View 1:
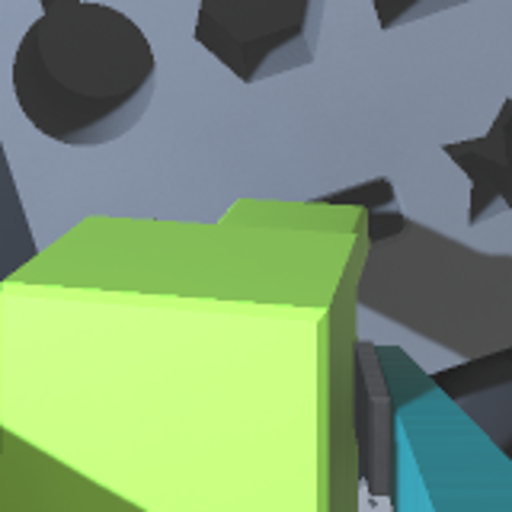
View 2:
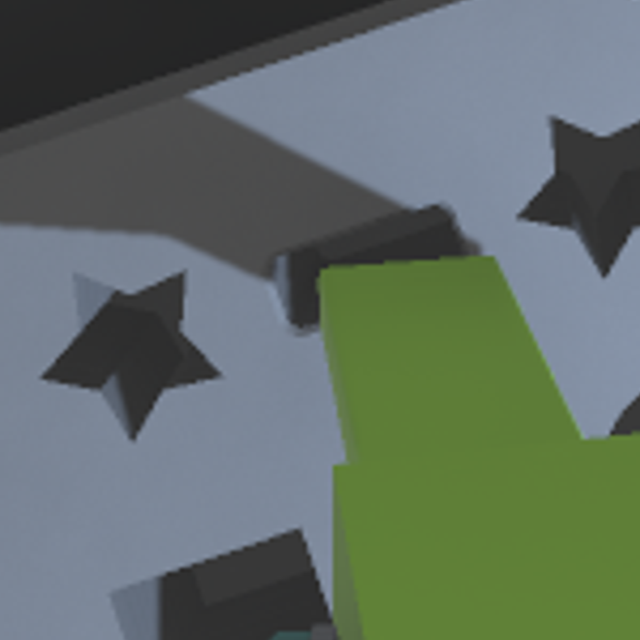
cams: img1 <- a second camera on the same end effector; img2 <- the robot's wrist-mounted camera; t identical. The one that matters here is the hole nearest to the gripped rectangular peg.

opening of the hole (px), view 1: (332, 228)
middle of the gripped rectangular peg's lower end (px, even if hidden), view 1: (301, 226)
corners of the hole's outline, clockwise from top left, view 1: (256, 223), (390, 178), (409, 232), (274, 277)
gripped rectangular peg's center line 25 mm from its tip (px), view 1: (281, 261)
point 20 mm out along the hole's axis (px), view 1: (344, 269)
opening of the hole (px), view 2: (367, 268)
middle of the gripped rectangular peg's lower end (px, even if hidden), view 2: (408, 290)
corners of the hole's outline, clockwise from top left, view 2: (265, 262), (444, 202), (469, 273), (289, 334)
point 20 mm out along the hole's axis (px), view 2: (351, 311)
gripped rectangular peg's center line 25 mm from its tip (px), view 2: (435, 369)
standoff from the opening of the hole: 4 mm
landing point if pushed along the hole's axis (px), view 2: (411, 281)
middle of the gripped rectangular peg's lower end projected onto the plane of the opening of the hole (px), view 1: (299, 218)
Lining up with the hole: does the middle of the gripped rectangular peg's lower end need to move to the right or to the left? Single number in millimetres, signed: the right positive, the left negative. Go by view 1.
6
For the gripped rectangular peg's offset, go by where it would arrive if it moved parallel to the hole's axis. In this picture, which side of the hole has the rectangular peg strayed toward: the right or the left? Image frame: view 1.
It has strayed toward the left.
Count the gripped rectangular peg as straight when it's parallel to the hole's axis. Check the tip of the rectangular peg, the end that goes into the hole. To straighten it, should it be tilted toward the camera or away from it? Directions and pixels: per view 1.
Toward the camera
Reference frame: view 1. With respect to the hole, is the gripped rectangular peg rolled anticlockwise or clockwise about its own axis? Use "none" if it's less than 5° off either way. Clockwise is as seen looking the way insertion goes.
clockwise
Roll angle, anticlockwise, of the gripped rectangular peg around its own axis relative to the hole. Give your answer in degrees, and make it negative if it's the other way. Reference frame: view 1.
-19
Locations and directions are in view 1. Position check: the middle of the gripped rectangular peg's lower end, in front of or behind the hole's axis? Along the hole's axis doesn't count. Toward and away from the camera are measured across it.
in front
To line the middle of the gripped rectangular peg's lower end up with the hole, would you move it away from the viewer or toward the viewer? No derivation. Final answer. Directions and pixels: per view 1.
away
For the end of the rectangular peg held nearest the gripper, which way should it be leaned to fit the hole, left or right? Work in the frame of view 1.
right
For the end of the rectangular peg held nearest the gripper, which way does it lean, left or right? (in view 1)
left
